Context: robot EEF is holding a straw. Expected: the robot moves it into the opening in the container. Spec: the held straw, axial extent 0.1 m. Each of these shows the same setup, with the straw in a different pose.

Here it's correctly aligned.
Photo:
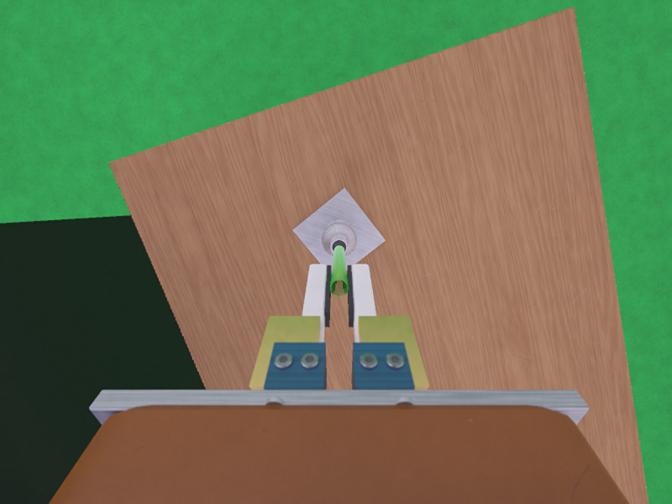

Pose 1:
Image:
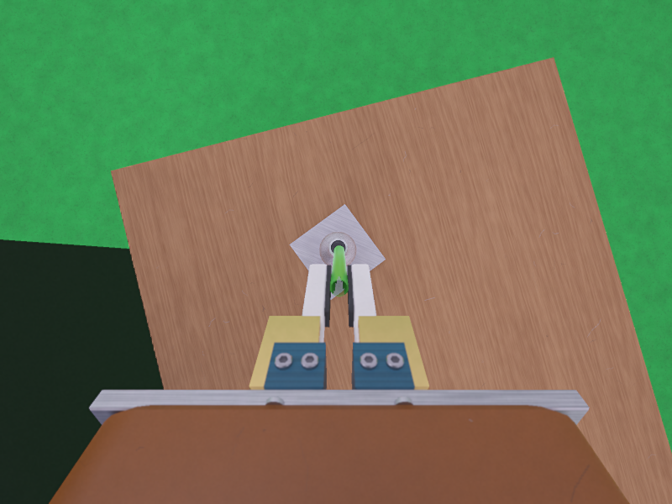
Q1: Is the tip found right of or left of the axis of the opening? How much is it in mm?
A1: Right, 1 mm
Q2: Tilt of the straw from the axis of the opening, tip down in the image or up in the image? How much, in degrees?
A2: Up, 12°
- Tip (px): (339, 250)
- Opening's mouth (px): (338, 247)
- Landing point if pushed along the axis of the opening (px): (339, 250)
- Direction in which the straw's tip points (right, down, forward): [0.00, -0.17, 0.99]

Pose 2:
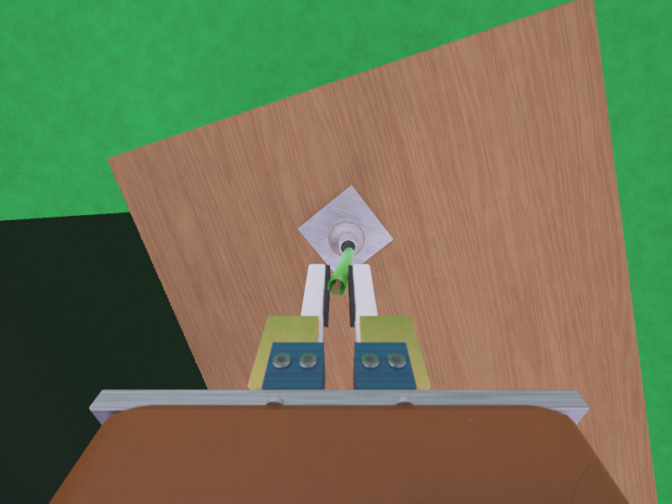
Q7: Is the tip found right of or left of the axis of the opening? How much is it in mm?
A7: 0 mm
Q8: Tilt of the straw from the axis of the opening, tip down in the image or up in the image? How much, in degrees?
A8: Down, 2°
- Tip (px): (349, 252)
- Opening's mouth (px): (348, 247)
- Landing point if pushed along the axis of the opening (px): (348, 250)
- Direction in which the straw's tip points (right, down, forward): [0.09, -0.15, 0.98]

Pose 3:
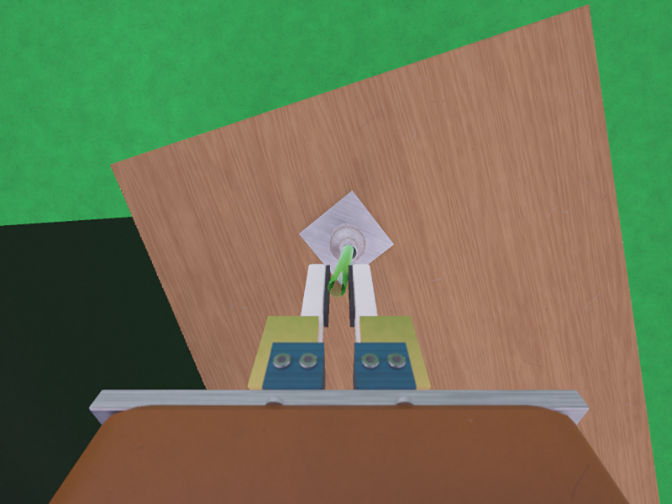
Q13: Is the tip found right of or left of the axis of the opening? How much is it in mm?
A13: Left, 1 mm
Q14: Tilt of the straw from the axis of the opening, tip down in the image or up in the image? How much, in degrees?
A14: 0°
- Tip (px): (348, 250)
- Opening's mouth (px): (349, 252)
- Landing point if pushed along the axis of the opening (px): (348, 248)
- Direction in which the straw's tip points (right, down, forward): [0.08, -0.18, 0.98]

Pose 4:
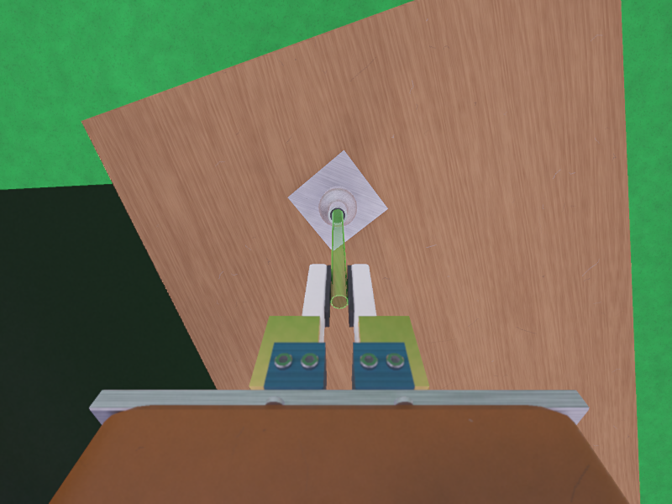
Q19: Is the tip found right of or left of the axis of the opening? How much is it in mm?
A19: 0 mm
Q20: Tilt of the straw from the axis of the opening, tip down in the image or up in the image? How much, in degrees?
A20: Up, 15°
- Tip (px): (337, 214)
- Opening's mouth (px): (337, 215)
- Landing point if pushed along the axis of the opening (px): (337, 213)
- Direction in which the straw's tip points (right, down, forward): [-0.01, -0.51, 0.86]
